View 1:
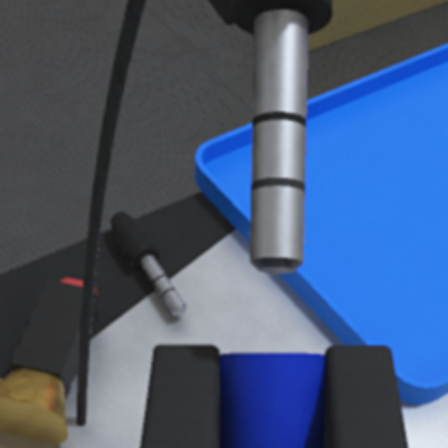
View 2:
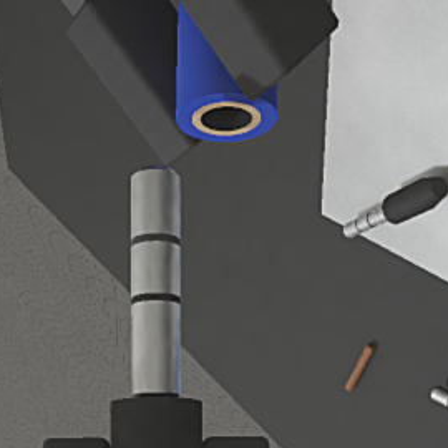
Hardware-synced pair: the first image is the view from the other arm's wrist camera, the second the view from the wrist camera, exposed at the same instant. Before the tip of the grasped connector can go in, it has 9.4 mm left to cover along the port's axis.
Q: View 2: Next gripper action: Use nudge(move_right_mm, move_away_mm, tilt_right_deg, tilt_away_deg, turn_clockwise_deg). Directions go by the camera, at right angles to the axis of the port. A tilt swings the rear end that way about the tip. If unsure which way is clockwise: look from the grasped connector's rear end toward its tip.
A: nudge(9.3, 5.0, -1, -2, 0)
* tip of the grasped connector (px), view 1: (276, 270)
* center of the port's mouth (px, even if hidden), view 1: (272, 354)
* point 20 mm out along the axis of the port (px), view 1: (273, 200)
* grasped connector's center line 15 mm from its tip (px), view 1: (278, 142)
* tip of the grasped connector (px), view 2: (155, 171)
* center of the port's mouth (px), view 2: (226, 119)
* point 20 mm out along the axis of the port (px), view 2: (223, 265)
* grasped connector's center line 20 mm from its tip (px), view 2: (155, 325)
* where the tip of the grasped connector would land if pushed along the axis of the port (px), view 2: (156, 100)
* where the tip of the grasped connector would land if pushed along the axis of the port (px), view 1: (275, 350)
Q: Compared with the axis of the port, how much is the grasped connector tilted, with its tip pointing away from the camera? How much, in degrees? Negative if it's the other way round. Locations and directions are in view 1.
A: -2
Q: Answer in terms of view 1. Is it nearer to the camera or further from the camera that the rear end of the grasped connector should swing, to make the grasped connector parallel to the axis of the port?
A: nearer
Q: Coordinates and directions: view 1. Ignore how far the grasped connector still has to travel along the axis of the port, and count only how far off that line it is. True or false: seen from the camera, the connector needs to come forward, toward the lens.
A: False
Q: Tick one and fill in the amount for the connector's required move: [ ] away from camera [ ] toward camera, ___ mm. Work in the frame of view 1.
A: Away from camera, 10.5 mm
